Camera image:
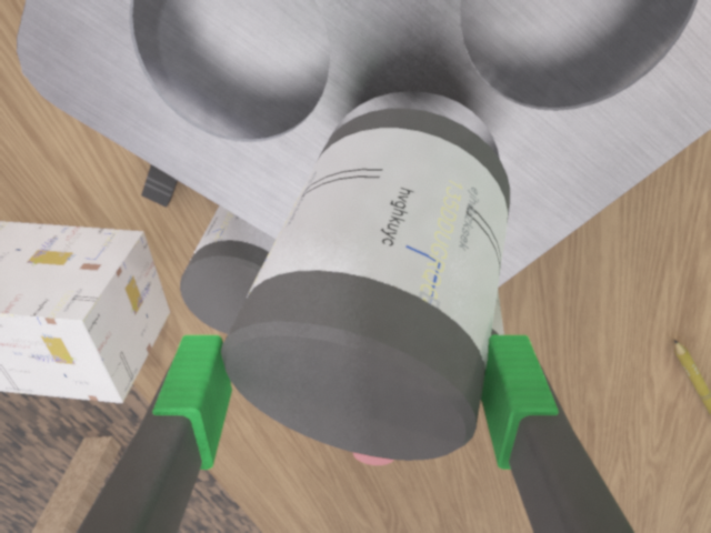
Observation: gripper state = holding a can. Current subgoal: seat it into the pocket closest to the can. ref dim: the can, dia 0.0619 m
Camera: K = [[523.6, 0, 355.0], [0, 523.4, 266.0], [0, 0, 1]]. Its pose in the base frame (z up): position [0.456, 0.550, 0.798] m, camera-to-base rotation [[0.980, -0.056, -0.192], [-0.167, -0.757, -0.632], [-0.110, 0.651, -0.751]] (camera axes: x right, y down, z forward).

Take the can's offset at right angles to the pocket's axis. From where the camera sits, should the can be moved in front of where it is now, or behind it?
behind
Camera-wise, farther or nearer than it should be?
Nearer
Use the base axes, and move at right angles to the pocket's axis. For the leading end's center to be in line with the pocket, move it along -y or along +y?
-y
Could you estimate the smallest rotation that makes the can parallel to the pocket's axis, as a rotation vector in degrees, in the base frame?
[-8, 12, 0]
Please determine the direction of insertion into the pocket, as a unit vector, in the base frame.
[0.00, 0.00, -1.00]
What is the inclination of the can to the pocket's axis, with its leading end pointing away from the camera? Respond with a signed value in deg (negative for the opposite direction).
-10.0
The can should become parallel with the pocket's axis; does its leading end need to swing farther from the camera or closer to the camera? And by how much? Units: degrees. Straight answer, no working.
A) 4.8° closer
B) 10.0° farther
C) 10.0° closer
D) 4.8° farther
B
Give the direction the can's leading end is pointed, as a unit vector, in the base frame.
[0.20, 0.14, -0.97]
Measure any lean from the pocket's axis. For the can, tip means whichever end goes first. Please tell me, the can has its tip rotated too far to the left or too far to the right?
Too far to the right.
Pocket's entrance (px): (409, 177)
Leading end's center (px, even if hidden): (411, 188)
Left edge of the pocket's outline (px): (321, 174)
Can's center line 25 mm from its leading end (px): (393, 244)
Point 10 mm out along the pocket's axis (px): (408, 192)
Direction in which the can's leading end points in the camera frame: [0.28, -0.75, 0.60]
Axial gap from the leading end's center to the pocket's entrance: 27.1 mm
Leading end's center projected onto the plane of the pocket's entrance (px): (414, 148)
